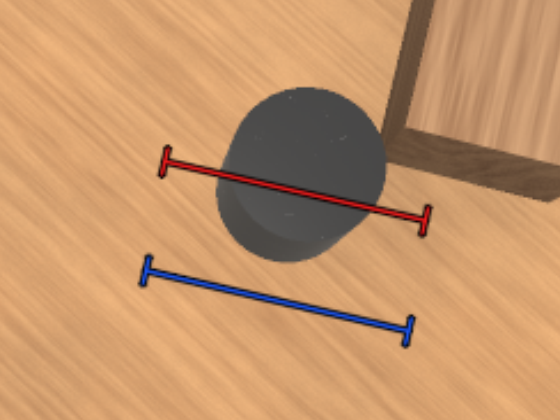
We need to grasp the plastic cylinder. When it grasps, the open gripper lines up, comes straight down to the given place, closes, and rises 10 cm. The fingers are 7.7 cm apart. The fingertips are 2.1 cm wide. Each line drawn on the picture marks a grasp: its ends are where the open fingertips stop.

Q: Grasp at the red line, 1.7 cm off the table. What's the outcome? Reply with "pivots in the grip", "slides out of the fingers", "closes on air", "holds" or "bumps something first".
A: holds
